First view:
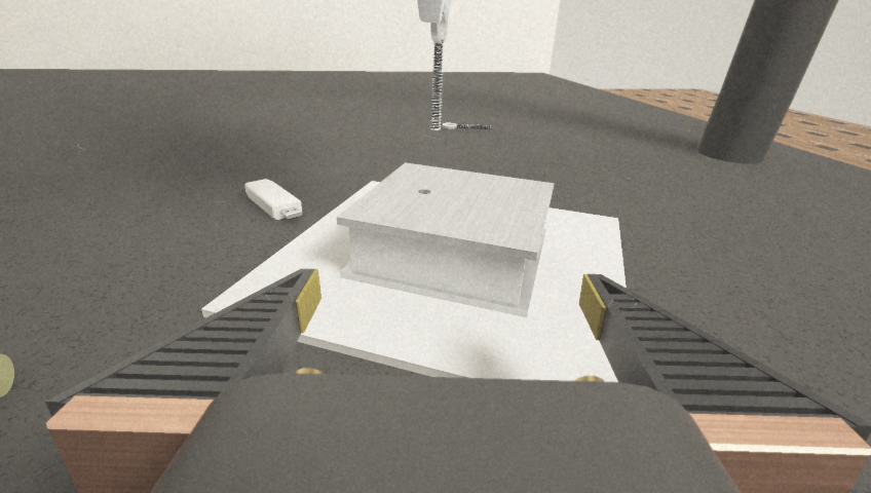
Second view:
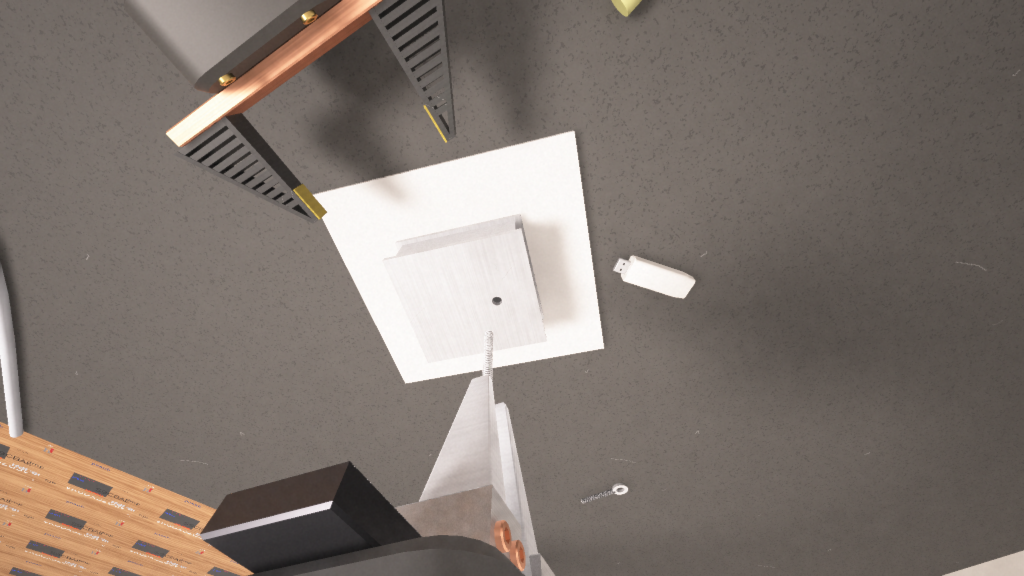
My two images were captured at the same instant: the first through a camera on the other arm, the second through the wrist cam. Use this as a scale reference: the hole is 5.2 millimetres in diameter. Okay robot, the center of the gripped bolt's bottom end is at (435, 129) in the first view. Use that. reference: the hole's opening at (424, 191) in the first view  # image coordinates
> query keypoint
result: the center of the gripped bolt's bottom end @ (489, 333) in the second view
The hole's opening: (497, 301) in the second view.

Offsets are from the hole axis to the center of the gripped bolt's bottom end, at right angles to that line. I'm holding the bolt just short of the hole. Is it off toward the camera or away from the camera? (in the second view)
It's off away from the camera.
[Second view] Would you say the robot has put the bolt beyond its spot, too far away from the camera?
Yes
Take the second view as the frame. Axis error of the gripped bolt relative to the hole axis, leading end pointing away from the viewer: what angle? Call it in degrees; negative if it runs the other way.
-2
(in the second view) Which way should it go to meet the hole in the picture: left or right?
Right
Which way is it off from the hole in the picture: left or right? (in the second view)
Left
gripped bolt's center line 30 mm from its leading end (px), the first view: (438, 40)
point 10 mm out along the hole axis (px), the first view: (425, 167)
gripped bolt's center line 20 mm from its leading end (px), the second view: (487, 364)
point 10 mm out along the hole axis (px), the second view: (496, 311)
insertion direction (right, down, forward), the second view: [0.00, -0.49, 0.87]
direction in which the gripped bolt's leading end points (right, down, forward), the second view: [-0.03, -0.53, 0.85]
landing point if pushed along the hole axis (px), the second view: (491, 304)
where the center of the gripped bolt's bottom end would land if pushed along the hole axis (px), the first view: (433, 191)
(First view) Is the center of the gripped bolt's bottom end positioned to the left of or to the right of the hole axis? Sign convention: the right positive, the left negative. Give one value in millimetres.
3.4
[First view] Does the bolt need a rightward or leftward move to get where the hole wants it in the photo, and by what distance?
Leftward, 3.4 mm
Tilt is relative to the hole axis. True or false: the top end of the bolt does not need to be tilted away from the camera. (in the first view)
True
